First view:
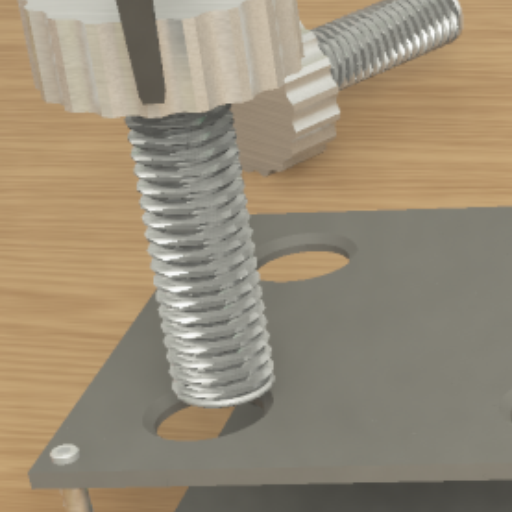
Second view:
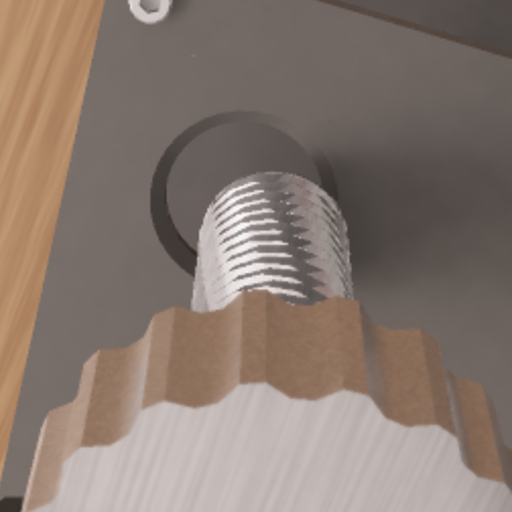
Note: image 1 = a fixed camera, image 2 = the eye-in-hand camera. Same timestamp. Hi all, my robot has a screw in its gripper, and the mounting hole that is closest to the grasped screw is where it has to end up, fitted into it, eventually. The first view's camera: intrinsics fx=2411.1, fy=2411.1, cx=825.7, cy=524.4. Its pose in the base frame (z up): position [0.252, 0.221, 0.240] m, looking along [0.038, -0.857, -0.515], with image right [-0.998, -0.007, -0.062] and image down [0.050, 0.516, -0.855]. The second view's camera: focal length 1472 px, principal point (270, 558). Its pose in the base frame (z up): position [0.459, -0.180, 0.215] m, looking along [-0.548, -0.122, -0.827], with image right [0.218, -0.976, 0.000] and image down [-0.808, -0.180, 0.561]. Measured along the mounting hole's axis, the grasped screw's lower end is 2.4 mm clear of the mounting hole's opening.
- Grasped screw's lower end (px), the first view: (225, 386)
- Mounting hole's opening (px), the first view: (208, 409)
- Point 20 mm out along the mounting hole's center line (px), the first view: (187, 317)
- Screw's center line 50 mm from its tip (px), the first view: (184, 146)
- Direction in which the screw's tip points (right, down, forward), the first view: [0.02, 0.86, 0.51]
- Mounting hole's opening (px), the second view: (244, 204)
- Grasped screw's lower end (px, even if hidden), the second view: (273, 237)
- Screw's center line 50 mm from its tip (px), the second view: (273, 432)
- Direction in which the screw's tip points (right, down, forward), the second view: [0.00, -0.59, 0.80]
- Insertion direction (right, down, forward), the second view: [0.00, -0.56, 0.83]
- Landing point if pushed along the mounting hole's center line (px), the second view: (273, 230)
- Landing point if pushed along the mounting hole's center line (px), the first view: (227, 397)
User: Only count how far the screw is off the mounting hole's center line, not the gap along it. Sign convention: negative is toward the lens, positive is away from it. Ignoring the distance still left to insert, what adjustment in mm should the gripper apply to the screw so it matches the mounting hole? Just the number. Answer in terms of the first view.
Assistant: -3.5
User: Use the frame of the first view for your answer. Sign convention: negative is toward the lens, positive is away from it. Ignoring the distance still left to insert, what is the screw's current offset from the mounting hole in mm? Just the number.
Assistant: 3.5
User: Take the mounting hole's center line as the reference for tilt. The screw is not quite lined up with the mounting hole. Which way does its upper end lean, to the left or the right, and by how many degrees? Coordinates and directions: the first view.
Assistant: To the right, 2°
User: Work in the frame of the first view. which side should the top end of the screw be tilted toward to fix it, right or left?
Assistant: left
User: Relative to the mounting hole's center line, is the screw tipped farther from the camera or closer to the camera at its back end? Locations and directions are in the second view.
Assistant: Farther
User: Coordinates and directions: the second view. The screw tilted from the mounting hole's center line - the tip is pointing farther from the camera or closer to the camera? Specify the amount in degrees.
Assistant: Closer, 2 degrees
